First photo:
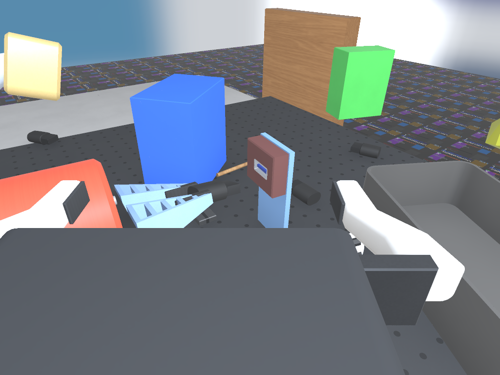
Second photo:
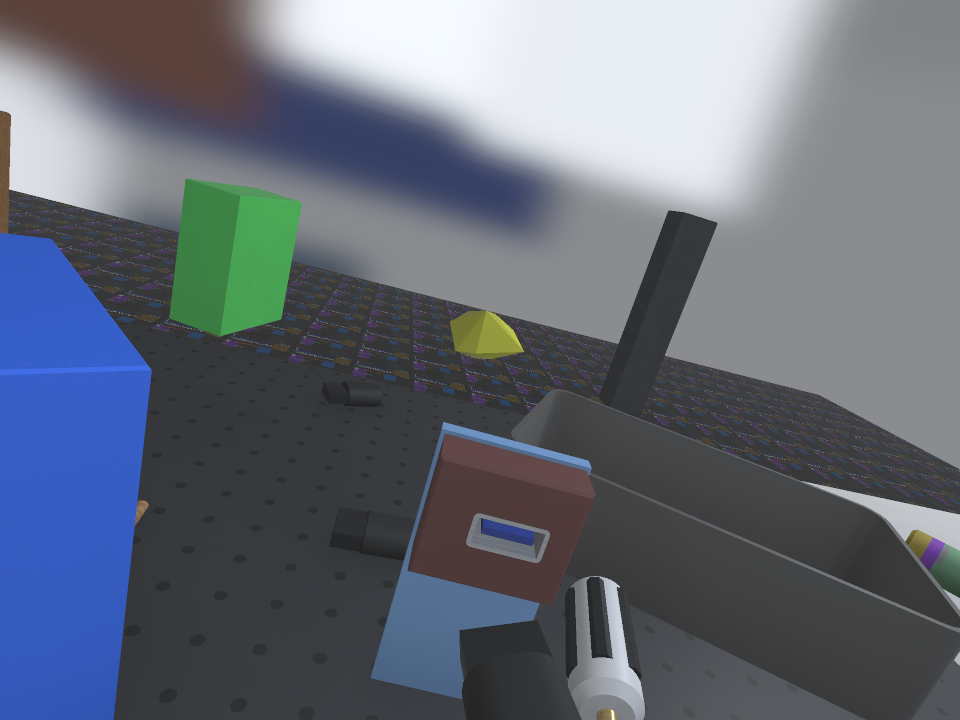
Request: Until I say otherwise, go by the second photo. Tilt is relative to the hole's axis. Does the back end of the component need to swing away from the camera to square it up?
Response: Yes

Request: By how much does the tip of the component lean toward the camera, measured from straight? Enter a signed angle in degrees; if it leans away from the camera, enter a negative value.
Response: -4.5°

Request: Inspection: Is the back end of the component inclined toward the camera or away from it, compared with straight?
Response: The back end is inclined 4.5° toward the camera.

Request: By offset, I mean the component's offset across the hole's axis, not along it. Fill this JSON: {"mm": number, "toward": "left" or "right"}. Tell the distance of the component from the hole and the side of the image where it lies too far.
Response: {"mm": 3.0, "toward": "left"}

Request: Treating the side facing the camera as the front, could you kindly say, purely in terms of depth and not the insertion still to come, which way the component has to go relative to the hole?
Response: Toward the front

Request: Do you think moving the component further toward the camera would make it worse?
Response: No

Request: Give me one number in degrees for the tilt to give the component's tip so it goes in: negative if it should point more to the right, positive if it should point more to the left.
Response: -10.8°

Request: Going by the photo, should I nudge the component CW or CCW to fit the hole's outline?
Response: Nudge it 16.1° CW.

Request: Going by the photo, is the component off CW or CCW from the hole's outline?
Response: It's off 16.1° CCW.
